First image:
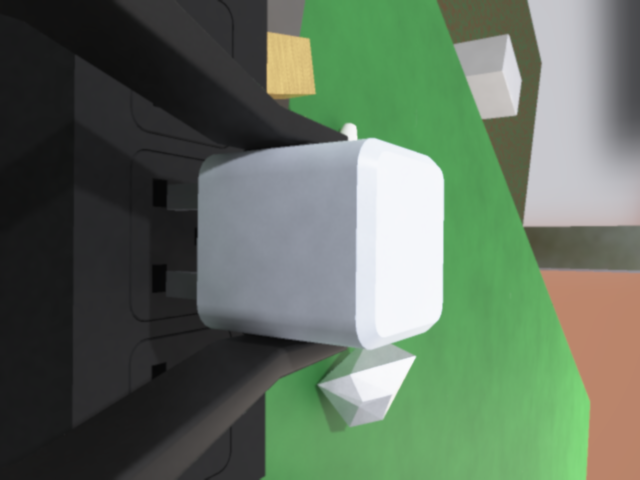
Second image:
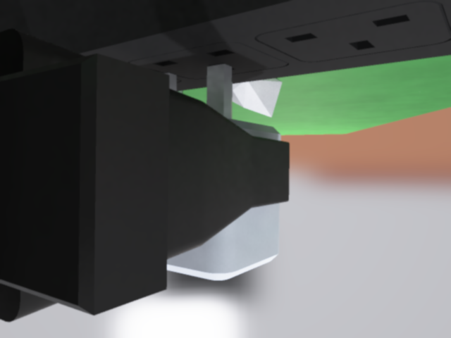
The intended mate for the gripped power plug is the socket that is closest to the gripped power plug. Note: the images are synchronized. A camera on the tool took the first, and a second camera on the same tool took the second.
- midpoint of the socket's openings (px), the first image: (186, 236)
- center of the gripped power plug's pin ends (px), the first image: (198, 240)
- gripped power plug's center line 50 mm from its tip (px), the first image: (359, 243)
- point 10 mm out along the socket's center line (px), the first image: (214, 236)
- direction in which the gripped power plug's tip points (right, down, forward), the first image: [-0.83, -0.01, 0.55]
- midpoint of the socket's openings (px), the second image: (209, 64)
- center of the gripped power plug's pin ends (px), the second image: (209, 75)
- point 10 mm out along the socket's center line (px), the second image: (210, 94)
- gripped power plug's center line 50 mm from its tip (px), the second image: (206, 223)
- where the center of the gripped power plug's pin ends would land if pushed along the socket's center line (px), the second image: (208, 65)
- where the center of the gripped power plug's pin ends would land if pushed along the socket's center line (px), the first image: (189, 240)
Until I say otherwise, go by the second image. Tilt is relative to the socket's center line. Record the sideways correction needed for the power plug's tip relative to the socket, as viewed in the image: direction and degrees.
Left, 1.6°
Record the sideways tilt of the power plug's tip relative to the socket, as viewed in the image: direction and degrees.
Right, 1.6°
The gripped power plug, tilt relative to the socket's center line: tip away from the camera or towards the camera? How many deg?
away, 1.4°
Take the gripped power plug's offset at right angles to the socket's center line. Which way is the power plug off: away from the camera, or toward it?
away
